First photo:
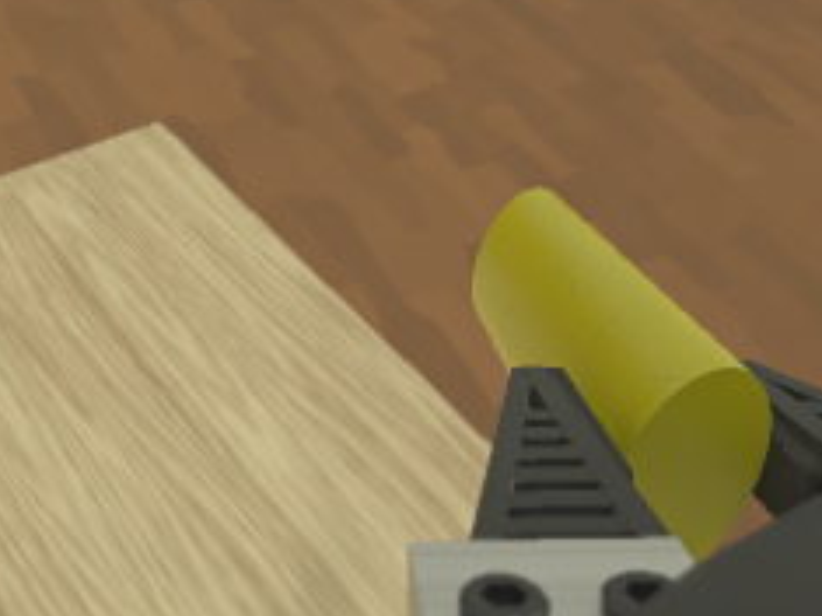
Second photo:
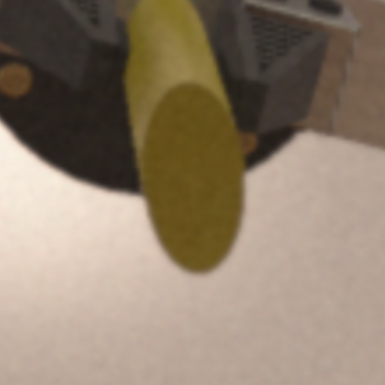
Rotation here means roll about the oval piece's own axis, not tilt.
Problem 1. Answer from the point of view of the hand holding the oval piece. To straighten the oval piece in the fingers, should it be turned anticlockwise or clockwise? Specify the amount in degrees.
anticlockwise, 19°
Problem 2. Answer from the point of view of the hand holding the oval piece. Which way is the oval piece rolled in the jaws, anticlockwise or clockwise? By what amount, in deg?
clockwise, 19°
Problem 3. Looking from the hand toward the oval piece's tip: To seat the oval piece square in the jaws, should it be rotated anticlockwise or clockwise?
anticlockwise
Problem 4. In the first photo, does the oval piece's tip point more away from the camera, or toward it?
away
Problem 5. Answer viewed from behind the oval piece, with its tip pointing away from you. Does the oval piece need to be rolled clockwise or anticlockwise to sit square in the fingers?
anticlockwise
